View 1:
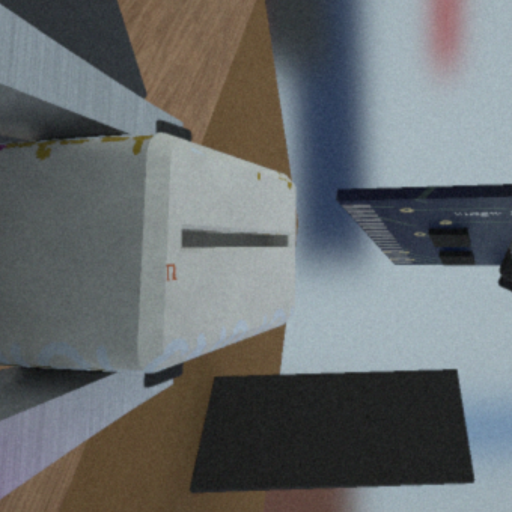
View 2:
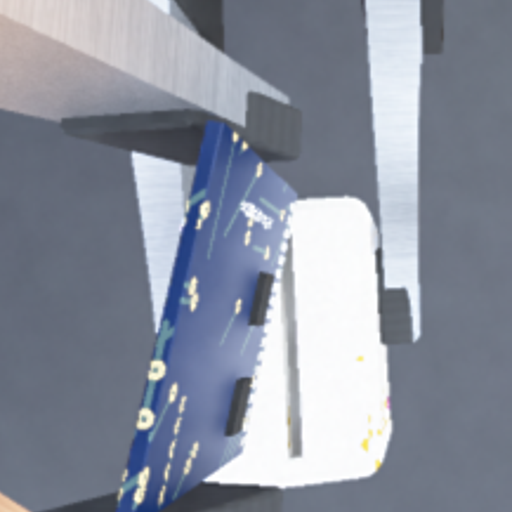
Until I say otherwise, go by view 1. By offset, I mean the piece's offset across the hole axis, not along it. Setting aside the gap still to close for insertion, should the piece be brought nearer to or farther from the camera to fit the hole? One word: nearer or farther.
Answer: farther
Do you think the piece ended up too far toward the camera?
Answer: Yes
